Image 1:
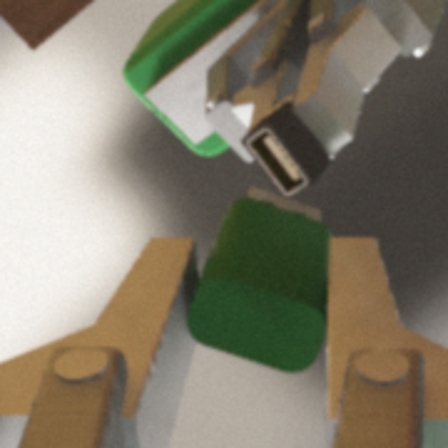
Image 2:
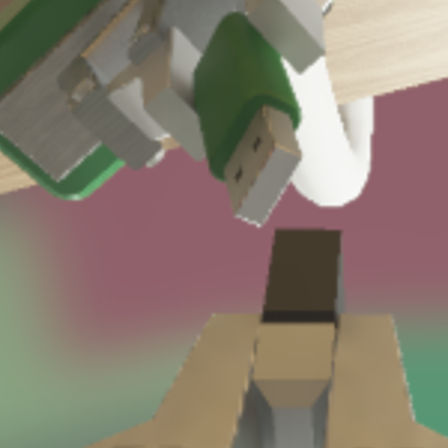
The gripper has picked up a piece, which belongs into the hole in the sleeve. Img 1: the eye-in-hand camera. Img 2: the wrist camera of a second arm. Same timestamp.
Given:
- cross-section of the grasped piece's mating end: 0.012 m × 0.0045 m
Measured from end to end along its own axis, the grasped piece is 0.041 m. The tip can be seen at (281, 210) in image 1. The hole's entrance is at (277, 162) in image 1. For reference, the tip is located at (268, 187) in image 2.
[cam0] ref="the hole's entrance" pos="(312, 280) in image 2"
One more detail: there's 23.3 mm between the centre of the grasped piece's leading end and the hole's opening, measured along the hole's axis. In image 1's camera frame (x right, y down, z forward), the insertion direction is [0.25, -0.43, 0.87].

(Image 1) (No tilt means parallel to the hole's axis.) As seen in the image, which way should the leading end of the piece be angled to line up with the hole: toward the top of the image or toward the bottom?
top
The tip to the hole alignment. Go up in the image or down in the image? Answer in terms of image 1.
Down
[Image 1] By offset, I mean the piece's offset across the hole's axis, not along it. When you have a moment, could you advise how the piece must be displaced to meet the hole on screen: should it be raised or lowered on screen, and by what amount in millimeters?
Lowered, 1.6 mm
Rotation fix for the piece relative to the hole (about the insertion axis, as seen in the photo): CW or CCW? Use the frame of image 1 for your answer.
CW
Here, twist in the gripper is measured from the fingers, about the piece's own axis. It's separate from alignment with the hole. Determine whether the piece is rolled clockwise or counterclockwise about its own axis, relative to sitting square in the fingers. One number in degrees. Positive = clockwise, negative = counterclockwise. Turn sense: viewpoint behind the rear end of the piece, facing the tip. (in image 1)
20
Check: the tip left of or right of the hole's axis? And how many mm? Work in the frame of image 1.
Right, 8.2 mm
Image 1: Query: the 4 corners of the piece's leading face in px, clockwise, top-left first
(250, 185), (322, 210), (312, 234), (241, 210)
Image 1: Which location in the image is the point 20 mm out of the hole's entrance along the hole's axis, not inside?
(240, 205)
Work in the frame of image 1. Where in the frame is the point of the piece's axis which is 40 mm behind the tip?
(257, 323)
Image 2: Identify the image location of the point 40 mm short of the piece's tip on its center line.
(231, 60)
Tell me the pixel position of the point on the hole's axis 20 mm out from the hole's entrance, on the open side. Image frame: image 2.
(322, 178)
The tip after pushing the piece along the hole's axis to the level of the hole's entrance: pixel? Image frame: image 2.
(248, 304)
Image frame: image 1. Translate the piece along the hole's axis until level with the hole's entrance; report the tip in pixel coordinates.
(319, 158)
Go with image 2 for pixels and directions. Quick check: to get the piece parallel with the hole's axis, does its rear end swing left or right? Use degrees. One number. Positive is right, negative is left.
14
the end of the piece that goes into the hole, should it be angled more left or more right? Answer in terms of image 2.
left
